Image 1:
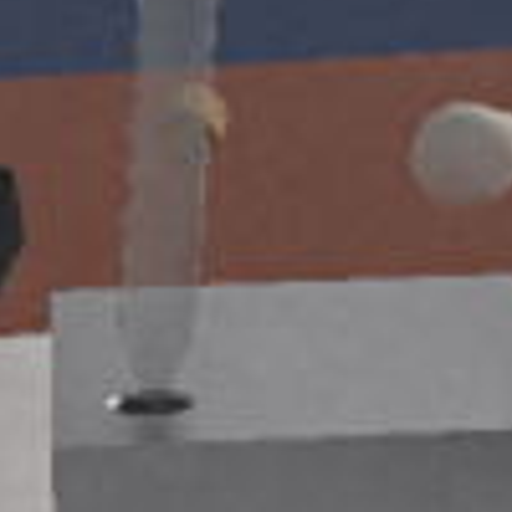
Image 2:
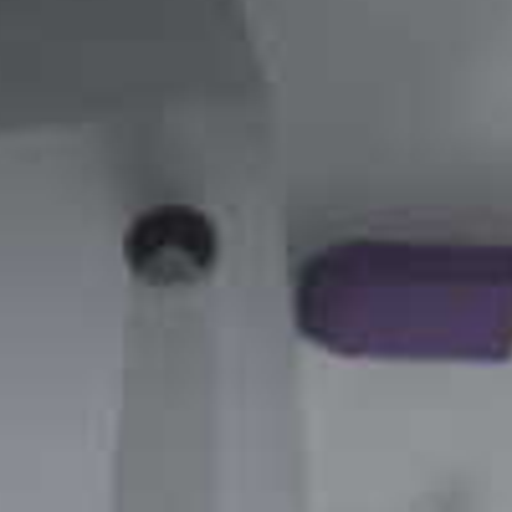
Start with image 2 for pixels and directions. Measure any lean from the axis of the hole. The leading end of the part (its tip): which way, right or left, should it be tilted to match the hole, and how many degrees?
Left, 5°
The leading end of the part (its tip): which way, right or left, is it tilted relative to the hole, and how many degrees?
Right, 5°
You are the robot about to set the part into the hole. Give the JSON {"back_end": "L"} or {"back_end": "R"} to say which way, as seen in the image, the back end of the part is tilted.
{"back_end": "L"}
